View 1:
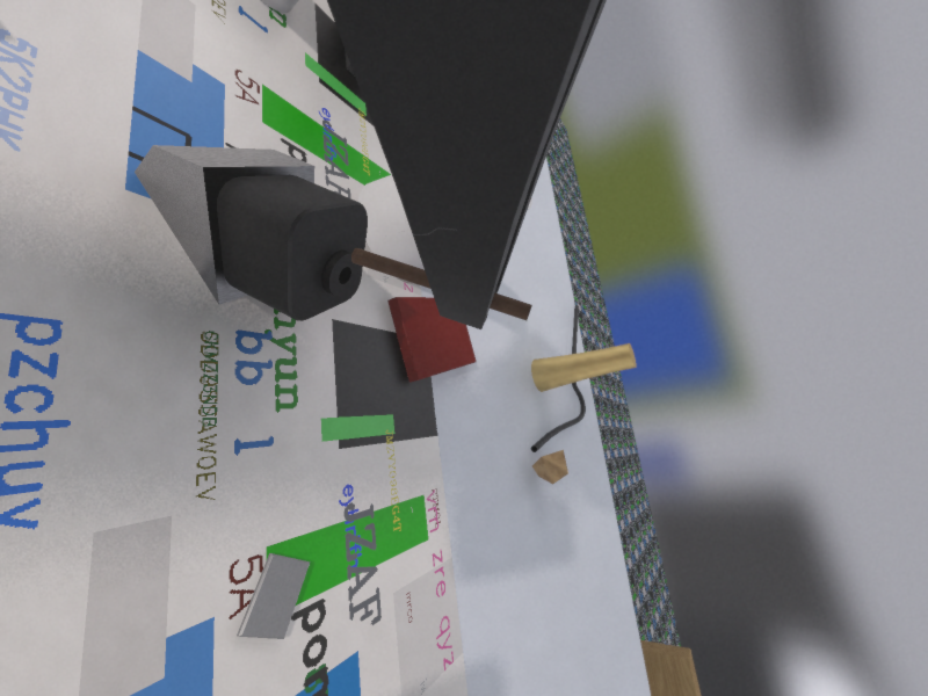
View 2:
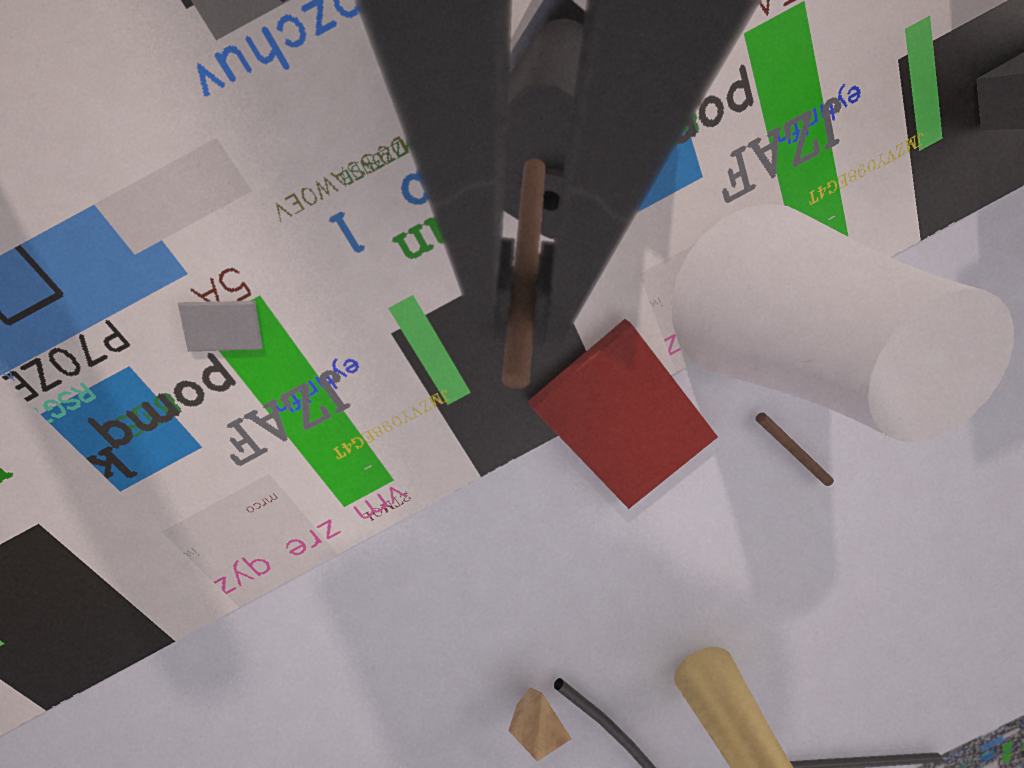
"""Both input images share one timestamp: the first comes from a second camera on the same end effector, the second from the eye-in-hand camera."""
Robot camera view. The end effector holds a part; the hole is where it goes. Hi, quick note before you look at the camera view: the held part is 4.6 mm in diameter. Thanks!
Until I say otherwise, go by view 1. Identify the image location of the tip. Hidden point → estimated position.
[355, 255]

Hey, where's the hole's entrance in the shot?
[345, 275]

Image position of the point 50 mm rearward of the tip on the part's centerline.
[517, 308]

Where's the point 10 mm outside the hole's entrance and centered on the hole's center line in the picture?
[368, 286]

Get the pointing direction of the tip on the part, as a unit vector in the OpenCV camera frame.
[-0.93, -0.33, 0.15]

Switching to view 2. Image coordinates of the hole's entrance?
[549, 200]

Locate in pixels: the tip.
[534, 167]

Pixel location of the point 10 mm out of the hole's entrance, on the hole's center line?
[542, 228]

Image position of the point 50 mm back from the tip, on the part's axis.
[517, 363]

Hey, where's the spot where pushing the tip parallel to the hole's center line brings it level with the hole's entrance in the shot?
[544, 133]

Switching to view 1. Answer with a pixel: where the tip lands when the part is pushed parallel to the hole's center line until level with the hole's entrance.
[323, 240]

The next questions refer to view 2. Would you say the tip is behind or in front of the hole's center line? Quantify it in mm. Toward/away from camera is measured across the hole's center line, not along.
in front, 18 mm

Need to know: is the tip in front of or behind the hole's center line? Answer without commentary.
in front

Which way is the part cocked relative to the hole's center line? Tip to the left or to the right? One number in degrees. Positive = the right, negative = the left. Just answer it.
-7

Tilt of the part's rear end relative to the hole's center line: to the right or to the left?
right

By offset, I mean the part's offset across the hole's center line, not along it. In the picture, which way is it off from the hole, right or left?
left

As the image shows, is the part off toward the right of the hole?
No
